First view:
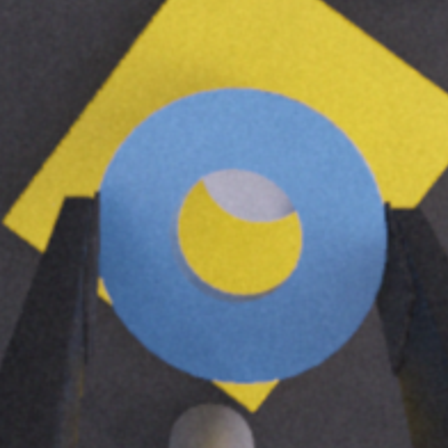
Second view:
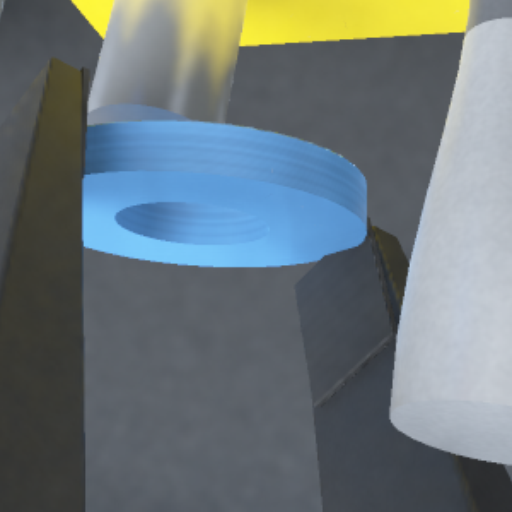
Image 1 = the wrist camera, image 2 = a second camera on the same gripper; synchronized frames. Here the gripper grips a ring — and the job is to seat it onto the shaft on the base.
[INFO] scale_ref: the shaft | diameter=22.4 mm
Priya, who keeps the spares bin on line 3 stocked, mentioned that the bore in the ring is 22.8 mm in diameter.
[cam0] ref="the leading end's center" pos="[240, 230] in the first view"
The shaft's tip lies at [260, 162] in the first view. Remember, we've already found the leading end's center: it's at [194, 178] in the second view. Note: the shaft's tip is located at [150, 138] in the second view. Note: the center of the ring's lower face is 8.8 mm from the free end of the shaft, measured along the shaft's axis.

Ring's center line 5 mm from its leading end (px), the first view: [236, 234]
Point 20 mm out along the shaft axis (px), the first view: [265, 178]
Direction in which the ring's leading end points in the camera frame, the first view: [0.23, 0.00, 0.97]
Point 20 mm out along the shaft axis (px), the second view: [124, 255]
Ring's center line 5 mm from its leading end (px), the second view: [192, 210]
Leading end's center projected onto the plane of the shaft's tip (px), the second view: [204, 126]
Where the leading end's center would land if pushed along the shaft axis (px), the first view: [240, 220]
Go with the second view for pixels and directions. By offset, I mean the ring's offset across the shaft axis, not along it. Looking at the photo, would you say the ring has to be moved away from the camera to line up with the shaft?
Yes
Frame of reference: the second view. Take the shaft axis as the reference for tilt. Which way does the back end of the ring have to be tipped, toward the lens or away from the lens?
Toward the lens
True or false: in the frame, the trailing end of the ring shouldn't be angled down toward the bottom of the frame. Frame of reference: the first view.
False
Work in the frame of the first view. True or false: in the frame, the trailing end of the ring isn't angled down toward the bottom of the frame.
True
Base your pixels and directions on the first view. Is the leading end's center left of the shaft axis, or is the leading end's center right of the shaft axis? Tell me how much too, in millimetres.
Left, 4 mm
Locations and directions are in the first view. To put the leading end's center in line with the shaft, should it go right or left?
Right
